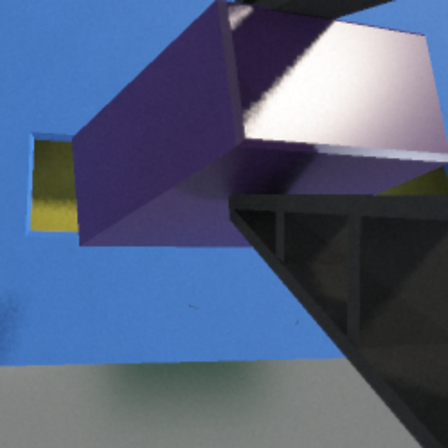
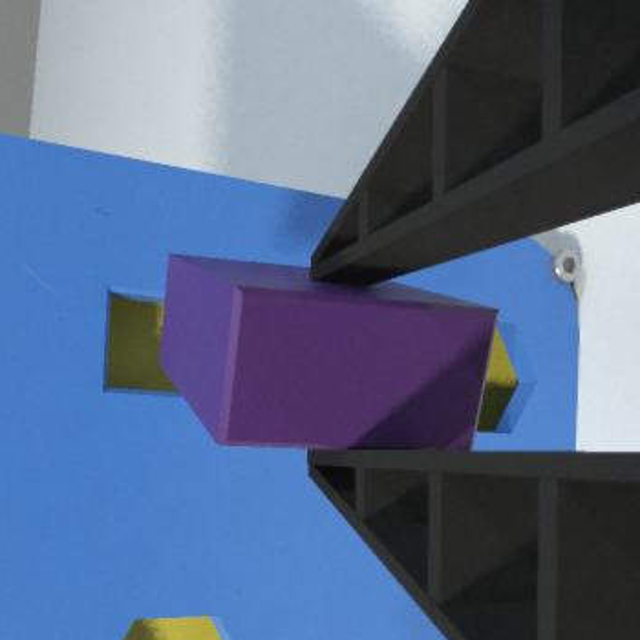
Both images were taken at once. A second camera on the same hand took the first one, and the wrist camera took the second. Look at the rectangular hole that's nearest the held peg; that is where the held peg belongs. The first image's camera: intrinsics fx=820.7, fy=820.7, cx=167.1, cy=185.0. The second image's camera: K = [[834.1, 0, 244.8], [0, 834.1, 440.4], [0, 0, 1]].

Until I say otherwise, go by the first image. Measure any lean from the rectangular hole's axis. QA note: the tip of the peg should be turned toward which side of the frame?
Right
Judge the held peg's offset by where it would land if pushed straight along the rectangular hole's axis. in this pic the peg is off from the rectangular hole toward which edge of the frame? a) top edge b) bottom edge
b
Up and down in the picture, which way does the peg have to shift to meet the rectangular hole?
Up
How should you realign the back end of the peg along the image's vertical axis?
Tilt it down
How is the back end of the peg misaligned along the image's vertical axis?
Tilted up
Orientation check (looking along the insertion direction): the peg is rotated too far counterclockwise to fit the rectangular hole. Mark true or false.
True
